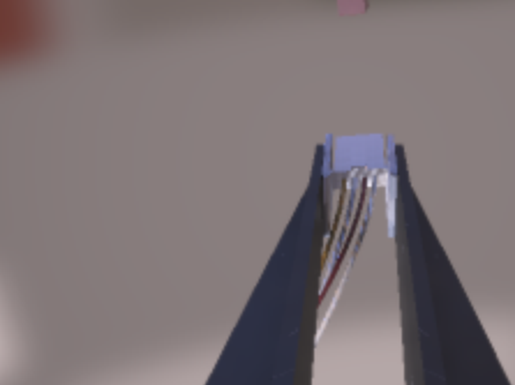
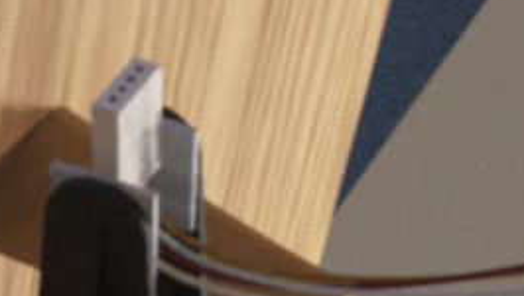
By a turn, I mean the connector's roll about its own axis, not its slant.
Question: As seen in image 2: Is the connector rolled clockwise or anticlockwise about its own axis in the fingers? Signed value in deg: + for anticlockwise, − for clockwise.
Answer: -6
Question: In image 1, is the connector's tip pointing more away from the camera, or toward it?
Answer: away
